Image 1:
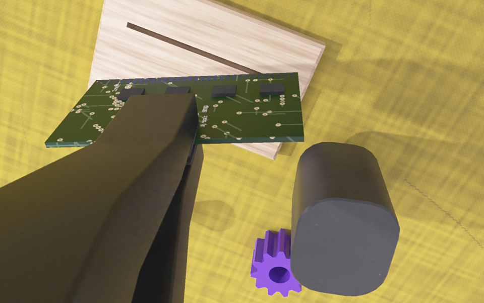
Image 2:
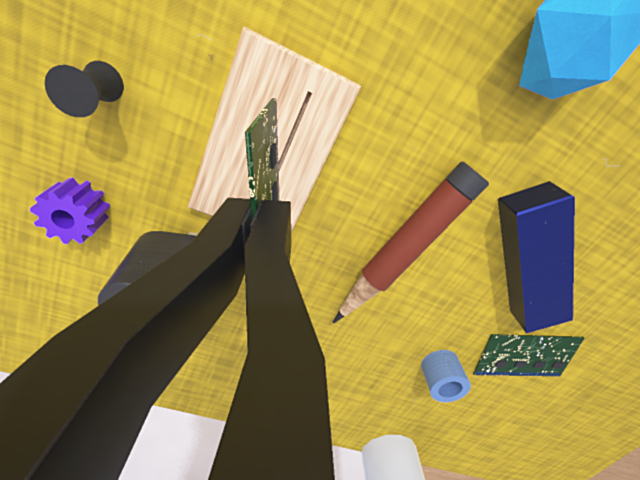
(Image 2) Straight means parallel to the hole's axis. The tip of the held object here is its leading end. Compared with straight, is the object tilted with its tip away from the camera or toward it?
It's tilted with its tip toward the camera.

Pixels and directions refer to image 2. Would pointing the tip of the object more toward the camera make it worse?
Yes

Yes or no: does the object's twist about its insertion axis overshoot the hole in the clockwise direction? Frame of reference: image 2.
No

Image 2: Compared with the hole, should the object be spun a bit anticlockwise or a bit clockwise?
clockwise

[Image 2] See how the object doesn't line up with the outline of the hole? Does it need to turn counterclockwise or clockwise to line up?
clockwise

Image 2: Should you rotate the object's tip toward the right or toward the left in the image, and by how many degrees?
Toward the left, 7°

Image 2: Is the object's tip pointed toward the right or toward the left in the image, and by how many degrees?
Toward the right, 7°

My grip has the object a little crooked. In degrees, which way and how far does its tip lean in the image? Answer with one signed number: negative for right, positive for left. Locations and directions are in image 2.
-7°
